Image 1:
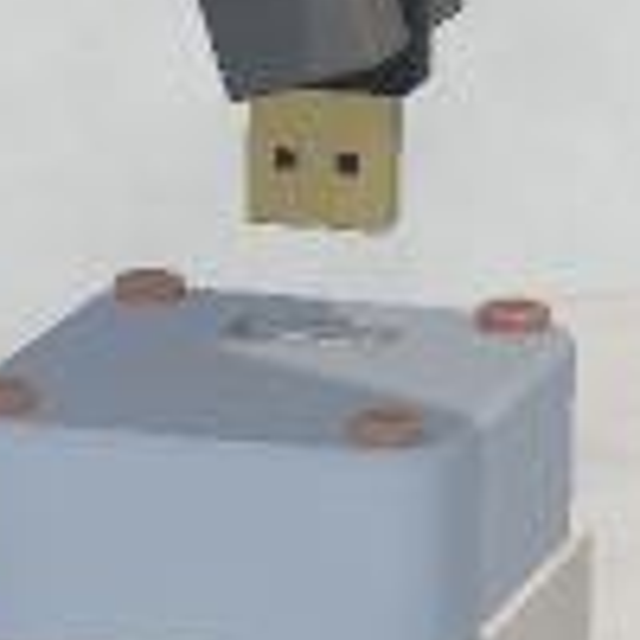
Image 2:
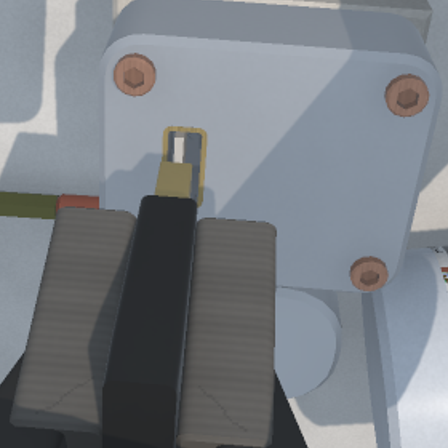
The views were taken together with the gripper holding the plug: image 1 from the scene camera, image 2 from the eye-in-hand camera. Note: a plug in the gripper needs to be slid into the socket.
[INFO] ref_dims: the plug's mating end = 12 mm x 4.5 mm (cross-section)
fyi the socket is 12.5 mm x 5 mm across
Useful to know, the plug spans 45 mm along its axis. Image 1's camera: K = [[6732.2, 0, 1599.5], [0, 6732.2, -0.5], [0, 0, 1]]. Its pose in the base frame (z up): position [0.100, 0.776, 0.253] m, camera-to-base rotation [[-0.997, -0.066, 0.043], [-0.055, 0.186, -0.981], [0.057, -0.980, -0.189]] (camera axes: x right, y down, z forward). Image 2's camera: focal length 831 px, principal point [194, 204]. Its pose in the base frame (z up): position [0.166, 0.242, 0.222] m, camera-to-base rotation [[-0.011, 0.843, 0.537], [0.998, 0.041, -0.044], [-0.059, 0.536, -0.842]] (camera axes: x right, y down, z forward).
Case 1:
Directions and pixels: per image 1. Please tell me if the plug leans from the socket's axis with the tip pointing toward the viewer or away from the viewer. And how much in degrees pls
0°

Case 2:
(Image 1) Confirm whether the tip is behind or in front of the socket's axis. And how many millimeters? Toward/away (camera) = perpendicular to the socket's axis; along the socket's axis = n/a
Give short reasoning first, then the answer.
Image 1: tip at [323, 222], socket at [313, 333]
Image 2: tip at [174, 198], socket at [183, 168]
Let g be the gap along the axis, d the offset away from image 1's camera, and s the offset to the right in image 1
s ≈ 0.6 mm
In image 1 it looks 9.2 mm out along the axis: 0.97 g + 0.24 d = 9.2
In image 2 it looks -0.6 mm across the axis (right is positive): -0.94 d - 0.35 s = -0.6
Solving: g = 9.4 mm, d = 0.4 mm
So: Behind, 0.4 mm

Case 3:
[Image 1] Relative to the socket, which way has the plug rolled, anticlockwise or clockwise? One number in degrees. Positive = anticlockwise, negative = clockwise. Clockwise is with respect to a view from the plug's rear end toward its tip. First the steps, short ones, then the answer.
Across its tip, its midline runs from [253, 217] to [393, 228]
Matched to the socket, that would run from [253, 217] to [393, 228]
So it's rolled about 0°
So: 0

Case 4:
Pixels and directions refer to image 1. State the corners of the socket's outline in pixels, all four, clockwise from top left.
[231, 334], [249, 320], [395, 332], [378, 346]

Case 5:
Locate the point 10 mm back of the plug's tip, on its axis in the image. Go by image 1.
[325, 105]

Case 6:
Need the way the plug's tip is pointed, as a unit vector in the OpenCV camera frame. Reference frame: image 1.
[-0.06, 0.98, 0.19]

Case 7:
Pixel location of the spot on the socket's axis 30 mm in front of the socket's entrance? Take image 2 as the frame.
[165, 291]

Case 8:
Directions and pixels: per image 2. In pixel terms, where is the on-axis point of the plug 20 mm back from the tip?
[161, 284]

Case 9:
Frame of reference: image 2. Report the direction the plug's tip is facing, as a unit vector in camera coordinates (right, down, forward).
[0.06, -0.54, 0.84]

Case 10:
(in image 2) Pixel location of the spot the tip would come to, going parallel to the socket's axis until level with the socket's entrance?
[179, 165]

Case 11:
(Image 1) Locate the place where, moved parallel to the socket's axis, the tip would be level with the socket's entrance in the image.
[320, 331]

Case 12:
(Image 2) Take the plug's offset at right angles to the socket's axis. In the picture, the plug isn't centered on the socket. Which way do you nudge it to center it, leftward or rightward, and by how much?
Rightward, 0.6 mm

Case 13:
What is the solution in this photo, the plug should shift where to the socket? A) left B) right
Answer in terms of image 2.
B
